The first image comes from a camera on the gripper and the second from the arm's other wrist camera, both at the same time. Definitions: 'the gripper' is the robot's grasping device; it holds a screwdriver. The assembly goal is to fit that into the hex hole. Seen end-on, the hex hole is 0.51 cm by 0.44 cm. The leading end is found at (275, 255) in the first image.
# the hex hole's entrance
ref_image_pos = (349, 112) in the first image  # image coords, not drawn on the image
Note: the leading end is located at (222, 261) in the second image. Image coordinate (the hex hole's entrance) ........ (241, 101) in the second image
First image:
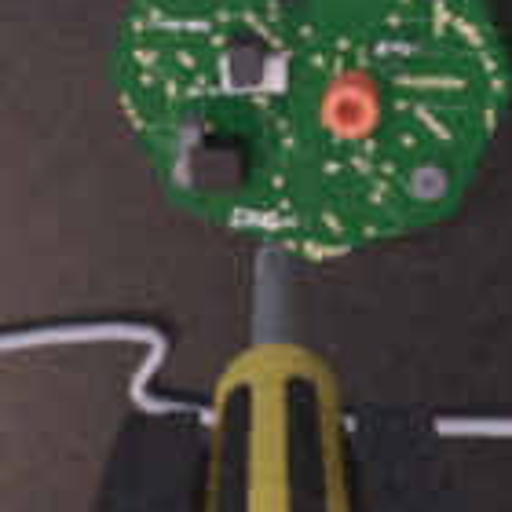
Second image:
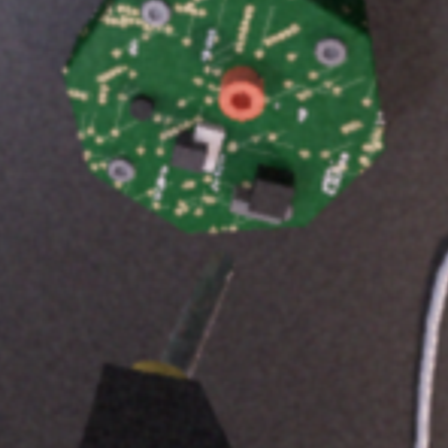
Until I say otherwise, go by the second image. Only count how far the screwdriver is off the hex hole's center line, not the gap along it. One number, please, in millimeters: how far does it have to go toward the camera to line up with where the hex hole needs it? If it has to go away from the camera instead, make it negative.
+5.8 mm

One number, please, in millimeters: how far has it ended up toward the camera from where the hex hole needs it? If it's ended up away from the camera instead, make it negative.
-5.8 mm
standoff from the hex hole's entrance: 42.9 mm
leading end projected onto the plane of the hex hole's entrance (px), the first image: (313, 110)
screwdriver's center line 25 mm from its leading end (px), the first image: (276, 342)
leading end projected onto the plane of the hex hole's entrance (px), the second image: (234, 124)

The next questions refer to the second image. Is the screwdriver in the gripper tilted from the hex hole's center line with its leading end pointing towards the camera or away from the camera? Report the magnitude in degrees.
away, 11°

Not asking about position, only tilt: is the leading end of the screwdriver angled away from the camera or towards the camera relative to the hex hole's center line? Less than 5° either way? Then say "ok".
away

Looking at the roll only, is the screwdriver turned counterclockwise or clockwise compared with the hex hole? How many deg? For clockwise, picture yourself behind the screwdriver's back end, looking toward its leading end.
Hard to tell from this view: somewhere between 12° clockwise and 18° counterclockwise. I'd look again from closer, or from another side.
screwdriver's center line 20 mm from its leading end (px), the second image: (194, 325)

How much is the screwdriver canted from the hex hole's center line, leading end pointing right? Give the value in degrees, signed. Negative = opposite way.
10

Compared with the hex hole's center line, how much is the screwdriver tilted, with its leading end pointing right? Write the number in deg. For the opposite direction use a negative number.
10

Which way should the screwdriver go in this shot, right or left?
It should go right.
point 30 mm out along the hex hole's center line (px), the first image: (331, 206)
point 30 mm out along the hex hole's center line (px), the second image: (234, 189)

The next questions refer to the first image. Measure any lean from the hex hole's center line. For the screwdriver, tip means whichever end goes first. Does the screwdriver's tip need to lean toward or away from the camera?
It needs to lean toward the camera.

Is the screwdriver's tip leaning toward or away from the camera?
It's leaning away from the camera.
